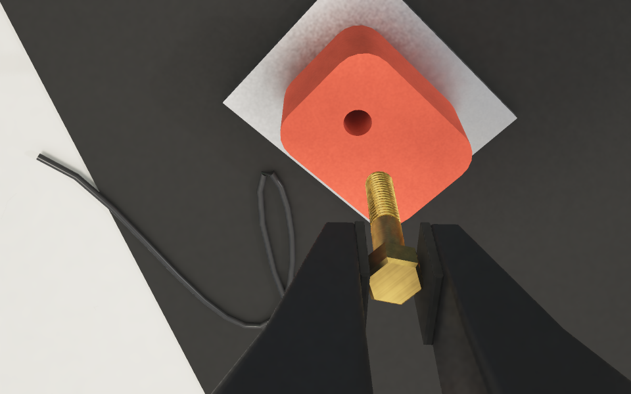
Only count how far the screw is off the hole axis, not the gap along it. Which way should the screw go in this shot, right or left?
It should go left.

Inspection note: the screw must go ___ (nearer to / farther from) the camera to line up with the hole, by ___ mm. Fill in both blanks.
Farther from, 2.6 mm

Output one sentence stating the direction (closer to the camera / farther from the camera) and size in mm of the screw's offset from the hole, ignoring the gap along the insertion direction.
The screw is 2.6 mm closer to the camera.

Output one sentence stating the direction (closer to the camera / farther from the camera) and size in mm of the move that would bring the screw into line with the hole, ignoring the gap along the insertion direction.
Move it 2.6 mm farther from the camera.
